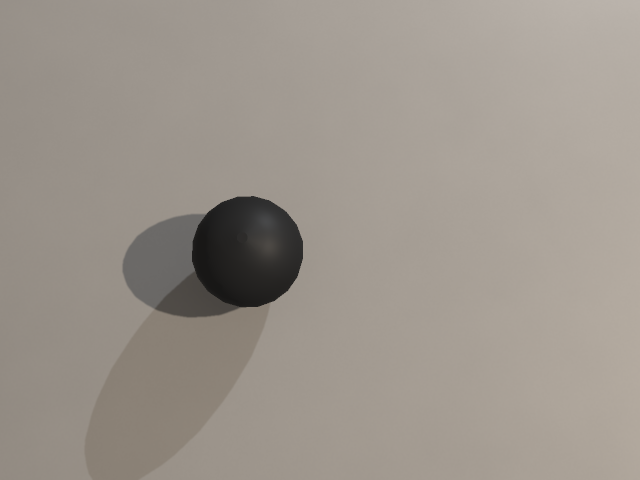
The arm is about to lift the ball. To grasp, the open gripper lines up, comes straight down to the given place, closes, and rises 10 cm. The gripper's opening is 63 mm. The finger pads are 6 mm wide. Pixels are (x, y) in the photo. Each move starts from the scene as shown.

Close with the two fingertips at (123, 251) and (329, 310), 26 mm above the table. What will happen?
It slips out as the fingers close.

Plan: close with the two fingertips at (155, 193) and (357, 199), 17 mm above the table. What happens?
It slips out as the fingers close.

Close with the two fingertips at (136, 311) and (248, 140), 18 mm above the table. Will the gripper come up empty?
Yes.

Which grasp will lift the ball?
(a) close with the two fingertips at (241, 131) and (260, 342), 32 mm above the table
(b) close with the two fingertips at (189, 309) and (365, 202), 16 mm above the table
(b)
